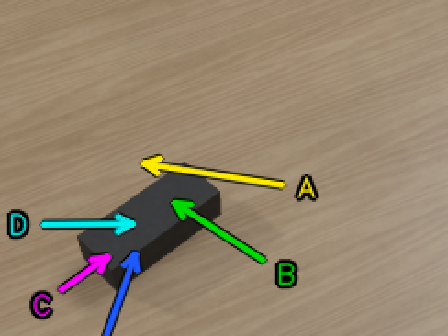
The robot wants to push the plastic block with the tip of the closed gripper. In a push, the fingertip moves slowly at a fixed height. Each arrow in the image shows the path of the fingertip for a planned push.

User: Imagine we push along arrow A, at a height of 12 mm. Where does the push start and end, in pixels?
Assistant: From (282, 185) to (144, 163)

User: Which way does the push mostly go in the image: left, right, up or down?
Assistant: left

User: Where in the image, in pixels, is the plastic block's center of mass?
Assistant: (151, 224)

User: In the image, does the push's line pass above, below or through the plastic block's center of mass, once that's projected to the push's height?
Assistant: Above it

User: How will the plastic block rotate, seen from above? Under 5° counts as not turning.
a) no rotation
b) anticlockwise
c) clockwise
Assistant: b
